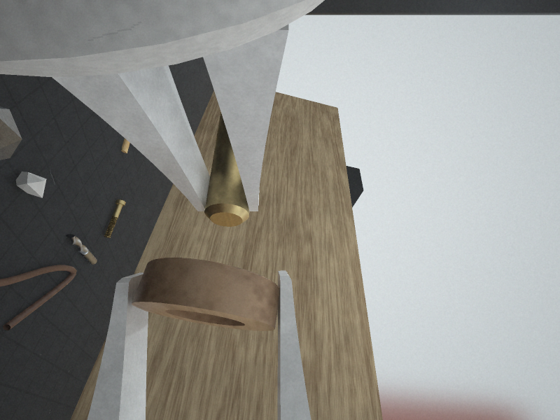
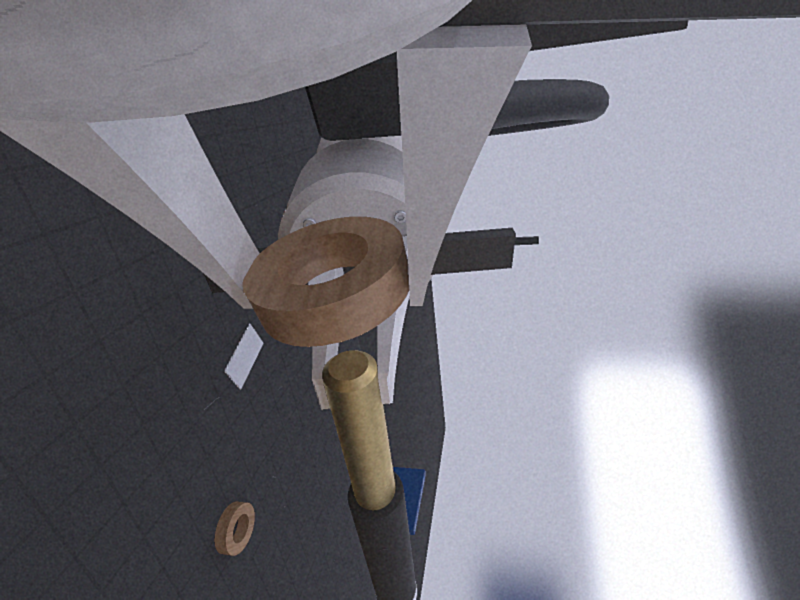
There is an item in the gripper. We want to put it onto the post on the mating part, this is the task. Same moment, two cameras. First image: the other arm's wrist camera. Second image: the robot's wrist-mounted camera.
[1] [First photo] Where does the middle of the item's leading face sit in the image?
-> x=215, y=280
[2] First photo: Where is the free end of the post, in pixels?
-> x=226, y=219
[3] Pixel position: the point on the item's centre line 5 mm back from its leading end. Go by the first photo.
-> x=210, y=299
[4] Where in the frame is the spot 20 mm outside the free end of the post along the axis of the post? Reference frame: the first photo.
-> x=219, y=282
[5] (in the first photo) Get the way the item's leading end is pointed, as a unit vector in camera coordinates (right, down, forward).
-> [0.13, -0.86, 0.49]
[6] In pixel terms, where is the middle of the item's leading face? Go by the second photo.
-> x=336, y=291
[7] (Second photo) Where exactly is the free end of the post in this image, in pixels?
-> x=348, y=365
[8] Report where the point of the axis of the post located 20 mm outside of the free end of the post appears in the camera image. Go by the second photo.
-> x=335, y=304
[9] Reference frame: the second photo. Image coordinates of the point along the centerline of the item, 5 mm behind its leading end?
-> x=330, y=274
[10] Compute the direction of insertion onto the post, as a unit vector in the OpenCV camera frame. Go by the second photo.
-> [0.06, 0.80, 0.60]
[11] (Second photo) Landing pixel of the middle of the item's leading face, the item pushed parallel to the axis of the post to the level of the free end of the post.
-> x=349, y=353
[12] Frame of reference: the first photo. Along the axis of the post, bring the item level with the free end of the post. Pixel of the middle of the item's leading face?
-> x=223, y=213
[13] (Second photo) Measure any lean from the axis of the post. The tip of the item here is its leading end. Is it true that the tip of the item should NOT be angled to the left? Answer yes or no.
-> no
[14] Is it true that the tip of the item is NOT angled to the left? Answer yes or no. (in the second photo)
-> yes
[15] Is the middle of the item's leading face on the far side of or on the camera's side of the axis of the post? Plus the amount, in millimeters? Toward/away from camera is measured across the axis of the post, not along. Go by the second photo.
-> far side, 4 mm
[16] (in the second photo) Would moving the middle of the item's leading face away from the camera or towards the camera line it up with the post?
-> towards
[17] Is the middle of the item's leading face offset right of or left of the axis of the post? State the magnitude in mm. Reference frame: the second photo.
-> right, 1 mm
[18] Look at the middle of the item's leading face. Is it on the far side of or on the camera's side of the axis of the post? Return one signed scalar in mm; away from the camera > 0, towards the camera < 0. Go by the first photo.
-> -4
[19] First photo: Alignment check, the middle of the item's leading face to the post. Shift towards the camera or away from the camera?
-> away
